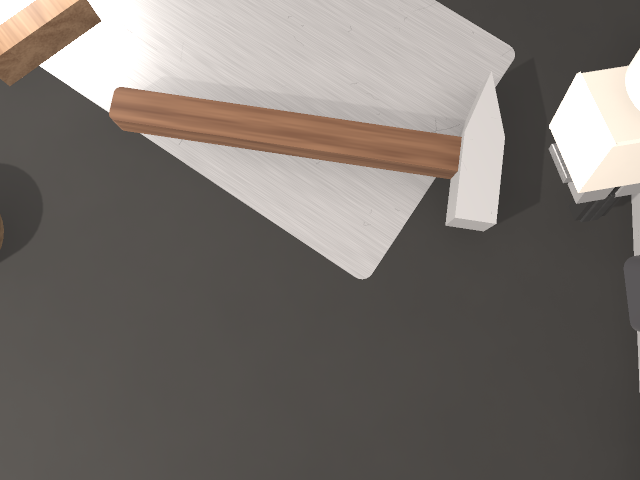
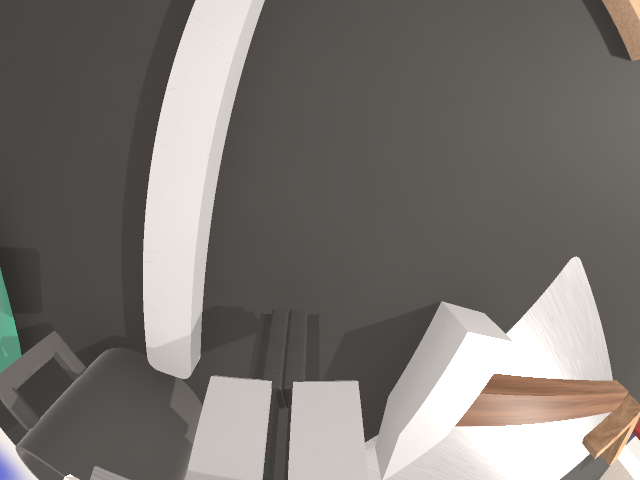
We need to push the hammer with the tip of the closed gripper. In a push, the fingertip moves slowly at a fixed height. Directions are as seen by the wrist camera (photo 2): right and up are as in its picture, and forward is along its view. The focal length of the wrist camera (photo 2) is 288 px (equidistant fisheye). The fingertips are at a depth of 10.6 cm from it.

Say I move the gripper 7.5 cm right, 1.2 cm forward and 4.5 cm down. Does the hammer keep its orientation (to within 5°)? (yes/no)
yes

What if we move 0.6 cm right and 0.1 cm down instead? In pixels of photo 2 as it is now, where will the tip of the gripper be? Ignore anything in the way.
(307, 324)

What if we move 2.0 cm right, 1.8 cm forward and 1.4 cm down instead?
(339, 341)

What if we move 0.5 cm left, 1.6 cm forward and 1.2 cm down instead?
(284, 336)
